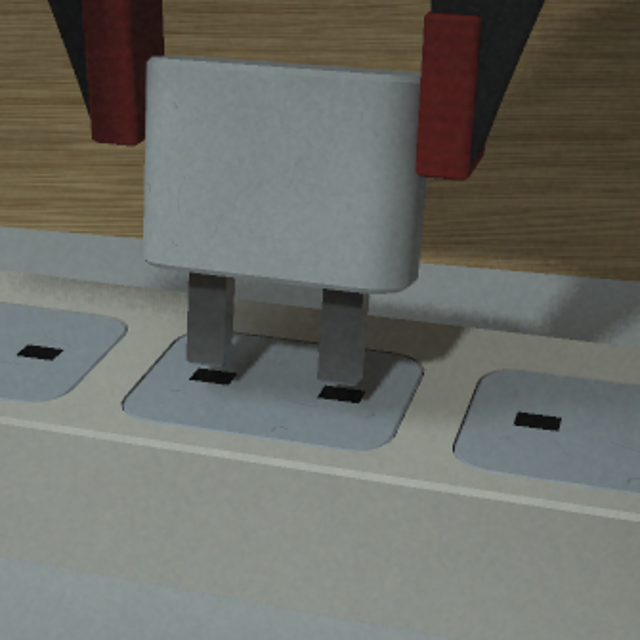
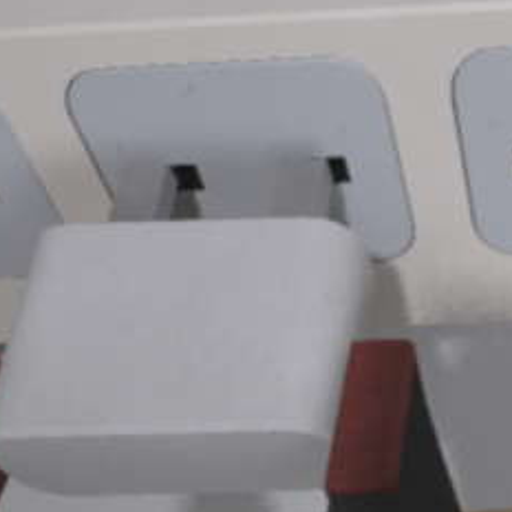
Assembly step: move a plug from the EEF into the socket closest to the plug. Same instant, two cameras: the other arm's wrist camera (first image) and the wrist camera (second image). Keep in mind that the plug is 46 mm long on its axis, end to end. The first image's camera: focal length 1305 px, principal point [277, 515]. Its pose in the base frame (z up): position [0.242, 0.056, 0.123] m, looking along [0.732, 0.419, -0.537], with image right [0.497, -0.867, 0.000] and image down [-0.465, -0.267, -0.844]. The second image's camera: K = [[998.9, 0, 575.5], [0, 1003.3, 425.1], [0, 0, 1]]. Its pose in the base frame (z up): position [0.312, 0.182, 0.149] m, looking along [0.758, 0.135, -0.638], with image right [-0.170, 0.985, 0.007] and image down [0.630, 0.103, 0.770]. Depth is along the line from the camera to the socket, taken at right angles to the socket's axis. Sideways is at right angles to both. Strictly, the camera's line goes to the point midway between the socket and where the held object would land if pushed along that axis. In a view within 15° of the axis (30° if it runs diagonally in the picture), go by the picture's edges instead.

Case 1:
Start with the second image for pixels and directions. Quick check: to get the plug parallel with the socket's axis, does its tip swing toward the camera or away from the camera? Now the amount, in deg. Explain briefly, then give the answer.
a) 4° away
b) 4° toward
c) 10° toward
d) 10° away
If it were straight, the plug would be seen about 40° from end-on
It's seen about 50° from end-on
Its rear end leans 50 - 40 = 10° away from the camera, so its tip points toward the camera
=> d

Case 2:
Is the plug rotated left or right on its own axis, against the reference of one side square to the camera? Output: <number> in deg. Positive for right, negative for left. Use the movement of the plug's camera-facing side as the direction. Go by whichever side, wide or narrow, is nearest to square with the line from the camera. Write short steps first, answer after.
Across its tip, its midline runs from [128, 171] to [329, 165]
Square to the camera, that would run from [120, 140] to [329, 193]
So it's rolled about 25° left
=> -25

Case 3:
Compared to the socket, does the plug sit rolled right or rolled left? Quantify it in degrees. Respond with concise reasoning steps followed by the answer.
Across its tip, its midline runs from [128, 171] to [329, 165]
Matched to the socket, that would run from [130, 173] to [328, 162]
So it's rolled about 2° right
=> right, 2°

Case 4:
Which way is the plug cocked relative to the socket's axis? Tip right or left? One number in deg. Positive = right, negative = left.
-6

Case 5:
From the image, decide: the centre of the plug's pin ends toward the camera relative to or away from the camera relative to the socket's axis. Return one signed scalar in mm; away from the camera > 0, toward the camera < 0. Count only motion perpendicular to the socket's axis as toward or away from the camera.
-3.4

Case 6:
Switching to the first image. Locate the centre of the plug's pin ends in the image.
[273, 372]

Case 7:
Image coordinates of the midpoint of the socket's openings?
[276, 385]

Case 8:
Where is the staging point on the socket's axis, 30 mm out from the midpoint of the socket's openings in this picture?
[276, 207]

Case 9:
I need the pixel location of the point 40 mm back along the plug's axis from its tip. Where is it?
[288, 109]

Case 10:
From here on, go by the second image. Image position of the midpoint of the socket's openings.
[250, 174]

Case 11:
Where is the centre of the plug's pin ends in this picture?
[228, 168]

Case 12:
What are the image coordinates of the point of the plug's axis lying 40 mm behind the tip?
[181, 419]

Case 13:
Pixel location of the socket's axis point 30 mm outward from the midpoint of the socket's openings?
[203, 318]

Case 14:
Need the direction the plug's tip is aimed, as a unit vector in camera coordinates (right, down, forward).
[-0.02, -0.88, 0.47]

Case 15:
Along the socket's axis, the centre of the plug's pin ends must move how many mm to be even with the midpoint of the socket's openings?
4.6 mm

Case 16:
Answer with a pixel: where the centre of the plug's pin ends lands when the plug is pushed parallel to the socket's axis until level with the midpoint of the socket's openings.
[235, 148]

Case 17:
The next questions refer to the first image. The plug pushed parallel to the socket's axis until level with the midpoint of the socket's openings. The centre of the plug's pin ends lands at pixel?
[273, 398]

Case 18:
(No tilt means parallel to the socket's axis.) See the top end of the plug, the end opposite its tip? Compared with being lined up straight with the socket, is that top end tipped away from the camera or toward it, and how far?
Away from the camera, 11 degrees.
